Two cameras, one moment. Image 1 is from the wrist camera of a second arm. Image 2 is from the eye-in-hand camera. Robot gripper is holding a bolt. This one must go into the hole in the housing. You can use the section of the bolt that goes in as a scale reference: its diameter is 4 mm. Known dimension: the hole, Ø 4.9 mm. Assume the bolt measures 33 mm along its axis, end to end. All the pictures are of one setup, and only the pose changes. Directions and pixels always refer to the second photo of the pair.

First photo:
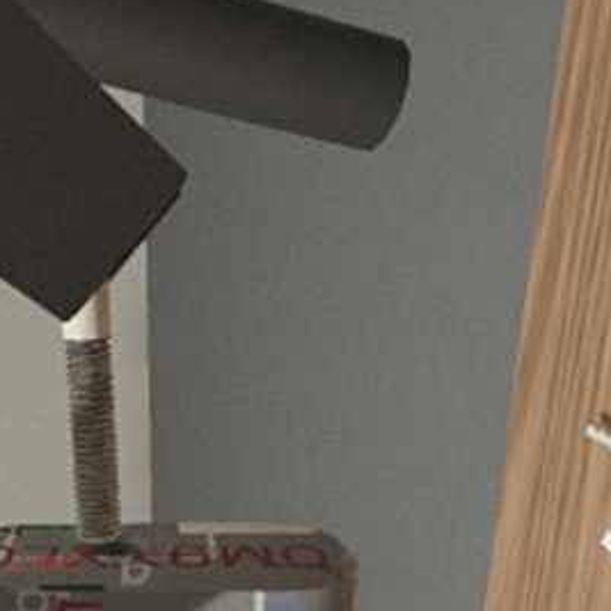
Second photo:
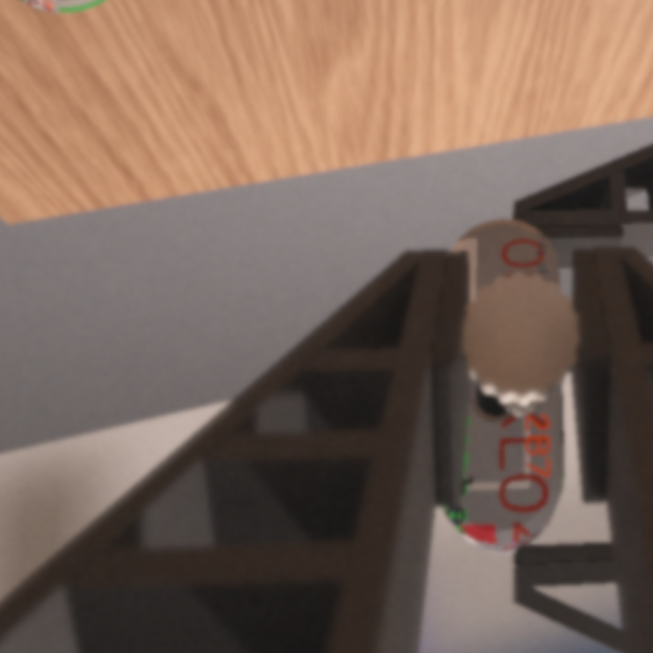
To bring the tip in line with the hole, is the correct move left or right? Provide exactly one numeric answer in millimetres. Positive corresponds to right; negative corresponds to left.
-3

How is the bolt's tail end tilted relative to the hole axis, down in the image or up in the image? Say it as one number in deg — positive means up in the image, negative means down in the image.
-2

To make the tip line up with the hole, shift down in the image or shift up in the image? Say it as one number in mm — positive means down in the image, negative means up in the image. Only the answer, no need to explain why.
-1

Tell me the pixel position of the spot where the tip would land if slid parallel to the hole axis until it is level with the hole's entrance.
(520, 401)

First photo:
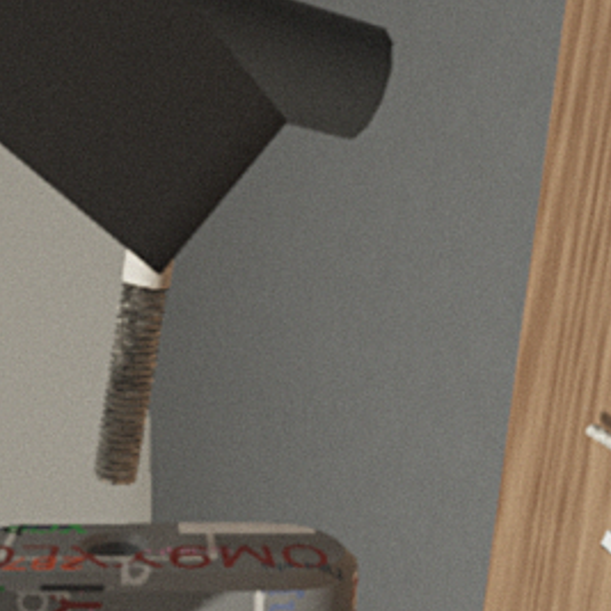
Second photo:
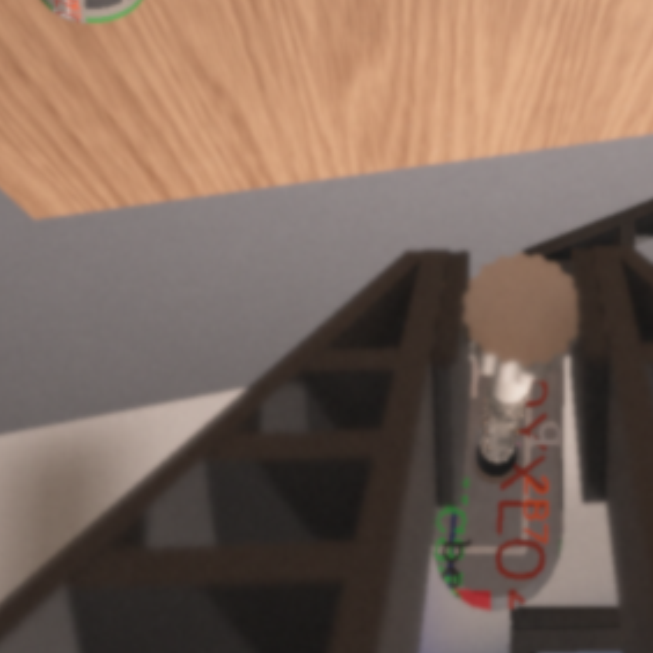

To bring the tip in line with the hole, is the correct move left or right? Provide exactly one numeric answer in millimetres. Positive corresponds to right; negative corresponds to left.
0

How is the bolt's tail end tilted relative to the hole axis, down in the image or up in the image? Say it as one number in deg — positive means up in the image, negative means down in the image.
10

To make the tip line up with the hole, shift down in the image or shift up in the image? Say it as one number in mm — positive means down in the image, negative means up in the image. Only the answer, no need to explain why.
0

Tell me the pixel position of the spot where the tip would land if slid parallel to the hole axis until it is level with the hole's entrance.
(499, 451)

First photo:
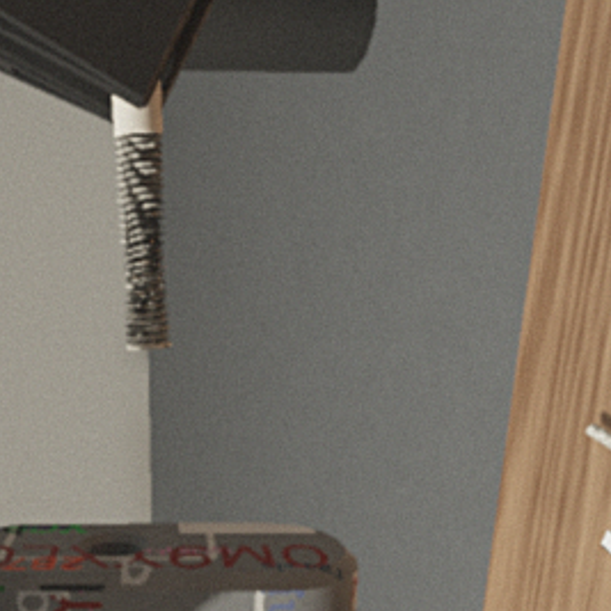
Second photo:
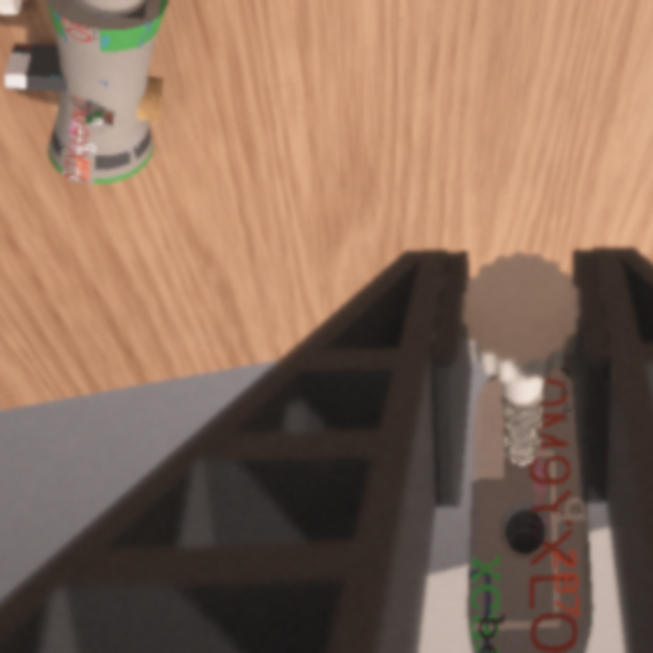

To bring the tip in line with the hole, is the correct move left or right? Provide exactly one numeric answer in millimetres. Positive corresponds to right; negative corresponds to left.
0

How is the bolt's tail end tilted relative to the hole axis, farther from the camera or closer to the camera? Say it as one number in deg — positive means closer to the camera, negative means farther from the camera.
3

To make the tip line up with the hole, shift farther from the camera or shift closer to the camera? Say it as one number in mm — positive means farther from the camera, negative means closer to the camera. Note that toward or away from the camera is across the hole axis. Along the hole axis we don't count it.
-3

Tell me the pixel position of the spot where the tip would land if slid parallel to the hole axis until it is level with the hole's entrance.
(522, 500)

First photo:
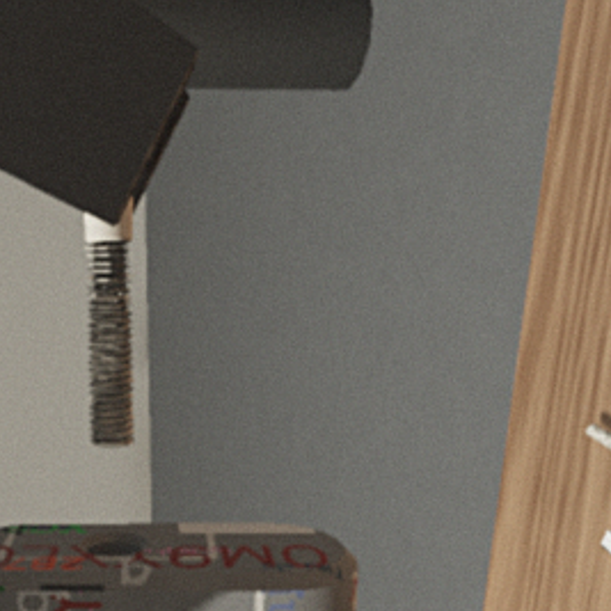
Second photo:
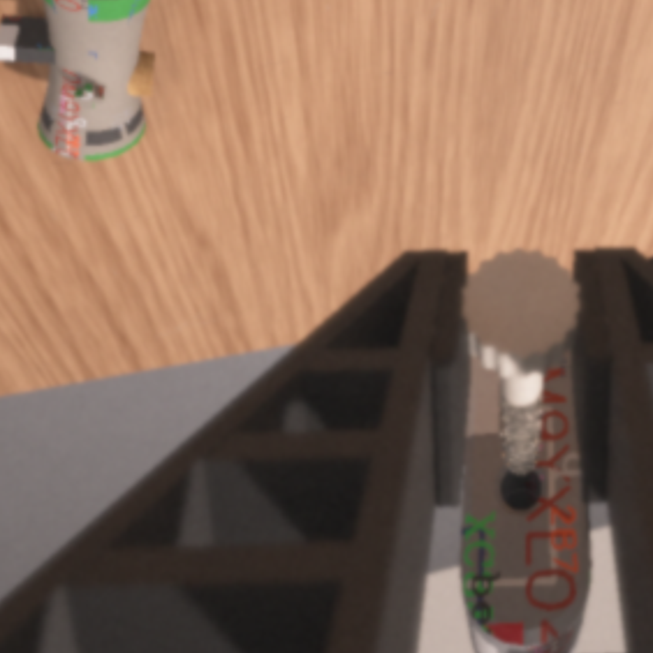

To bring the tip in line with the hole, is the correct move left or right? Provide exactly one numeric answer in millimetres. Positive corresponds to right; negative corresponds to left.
0

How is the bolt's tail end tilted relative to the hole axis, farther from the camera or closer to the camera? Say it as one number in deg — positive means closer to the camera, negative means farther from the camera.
0

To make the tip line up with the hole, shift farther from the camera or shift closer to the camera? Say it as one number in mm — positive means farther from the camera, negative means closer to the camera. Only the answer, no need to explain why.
0

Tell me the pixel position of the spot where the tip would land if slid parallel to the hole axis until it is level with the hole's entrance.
(521, 485)
